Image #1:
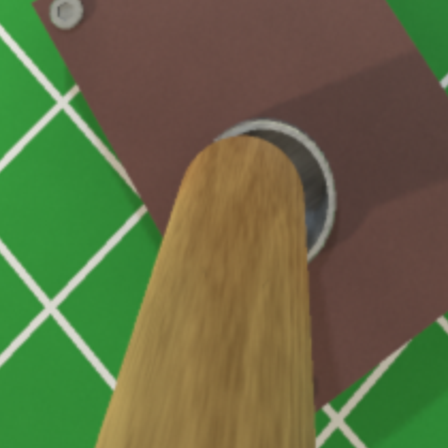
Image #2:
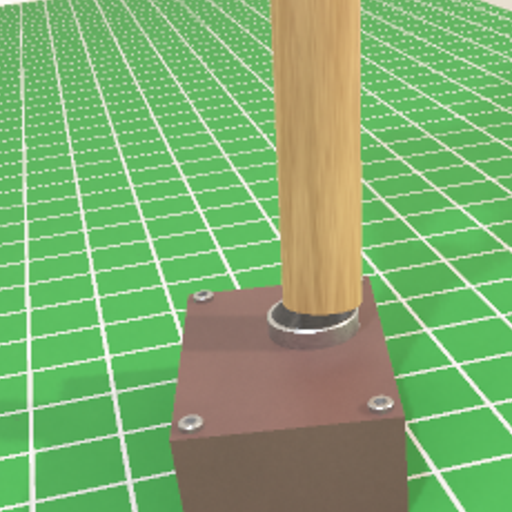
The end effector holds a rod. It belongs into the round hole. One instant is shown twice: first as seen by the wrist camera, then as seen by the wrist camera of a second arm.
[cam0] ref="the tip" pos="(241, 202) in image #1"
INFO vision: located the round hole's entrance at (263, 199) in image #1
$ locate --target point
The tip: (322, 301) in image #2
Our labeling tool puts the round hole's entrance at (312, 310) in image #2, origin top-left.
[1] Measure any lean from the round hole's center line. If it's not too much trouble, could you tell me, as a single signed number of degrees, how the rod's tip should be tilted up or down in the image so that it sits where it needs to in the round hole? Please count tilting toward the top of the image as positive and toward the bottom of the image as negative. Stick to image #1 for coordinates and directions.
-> -7°
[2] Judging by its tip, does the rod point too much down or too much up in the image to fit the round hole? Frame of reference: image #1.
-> up
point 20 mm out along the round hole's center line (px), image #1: (260, 218)
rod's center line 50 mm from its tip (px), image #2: (318, 126)
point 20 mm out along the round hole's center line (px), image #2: (306, 247)
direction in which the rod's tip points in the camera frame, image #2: [0.03, 0.89, 0.45]
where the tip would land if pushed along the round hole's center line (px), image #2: (323, 312)
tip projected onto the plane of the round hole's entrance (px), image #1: (242, 199)
